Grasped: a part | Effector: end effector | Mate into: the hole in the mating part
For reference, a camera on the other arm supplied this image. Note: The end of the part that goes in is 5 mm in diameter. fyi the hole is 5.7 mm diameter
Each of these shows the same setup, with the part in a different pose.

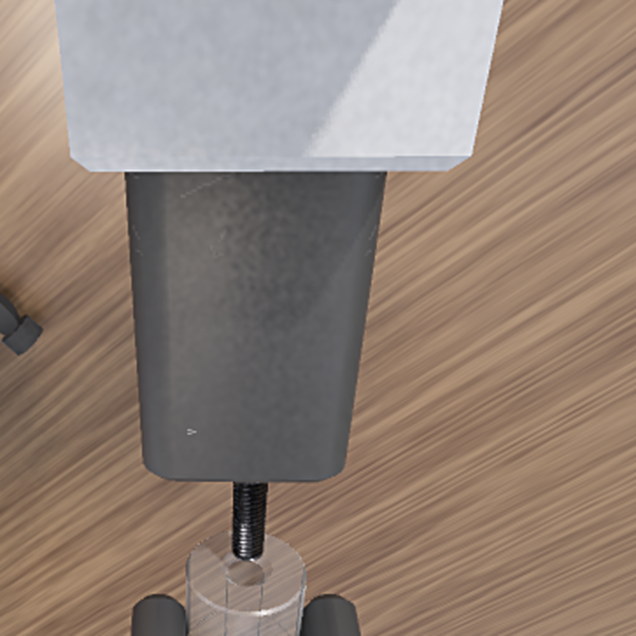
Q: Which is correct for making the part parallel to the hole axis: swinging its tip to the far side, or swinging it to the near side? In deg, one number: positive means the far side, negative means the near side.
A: -1

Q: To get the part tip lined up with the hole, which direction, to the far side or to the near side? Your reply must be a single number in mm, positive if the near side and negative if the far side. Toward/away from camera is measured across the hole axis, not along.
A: 0.2
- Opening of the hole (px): [245, 567]
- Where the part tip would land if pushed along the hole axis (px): [246, 566]

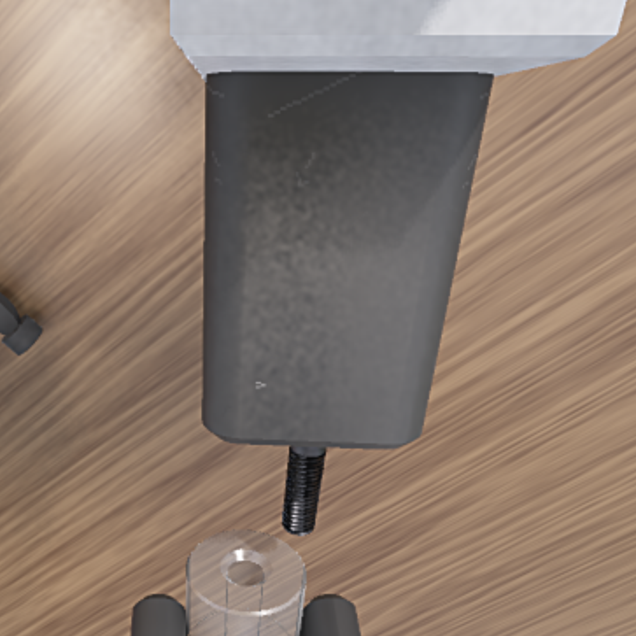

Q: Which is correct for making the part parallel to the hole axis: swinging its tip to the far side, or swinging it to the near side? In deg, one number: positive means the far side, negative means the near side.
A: -4
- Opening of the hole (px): [245, 567]
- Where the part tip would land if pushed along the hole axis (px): [292, 568]

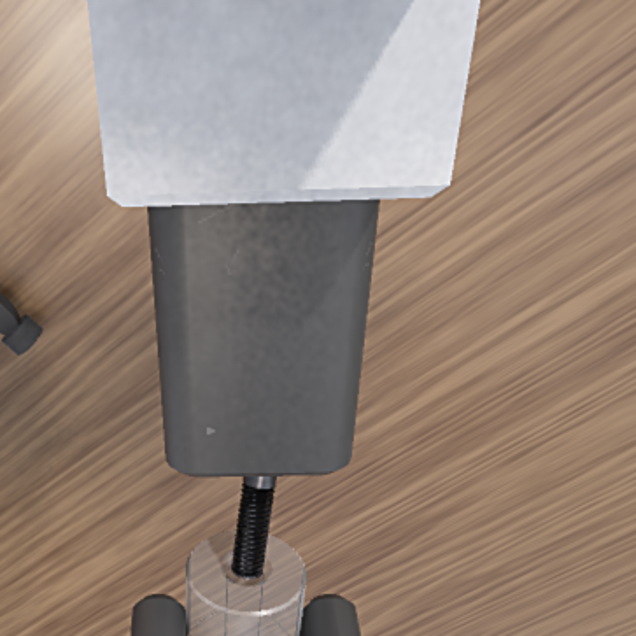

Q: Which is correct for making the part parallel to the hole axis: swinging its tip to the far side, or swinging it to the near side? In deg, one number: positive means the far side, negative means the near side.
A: 17

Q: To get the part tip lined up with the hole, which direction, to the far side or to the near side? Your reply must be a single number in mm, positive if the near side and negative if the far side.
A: -1.9
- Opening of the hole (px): [245, 567]
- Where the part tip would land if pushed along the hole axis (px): [246, 576]

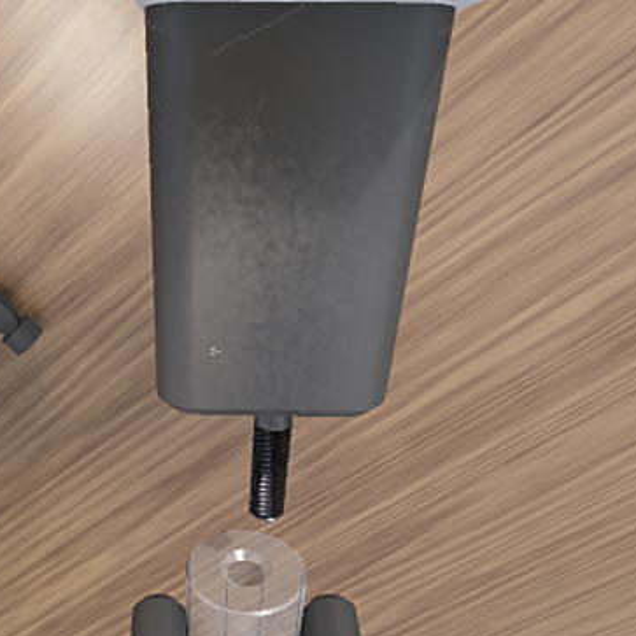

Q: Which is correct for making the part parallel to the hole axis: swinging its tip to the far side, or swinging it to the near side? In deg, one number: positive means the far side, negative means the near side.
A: 0

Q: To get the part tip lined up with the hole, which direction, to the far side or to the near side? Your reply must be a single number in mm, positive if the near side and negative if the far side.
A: -2.7
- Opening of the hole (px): [245, 567]
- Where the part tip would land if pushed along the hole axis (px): [260, 581]
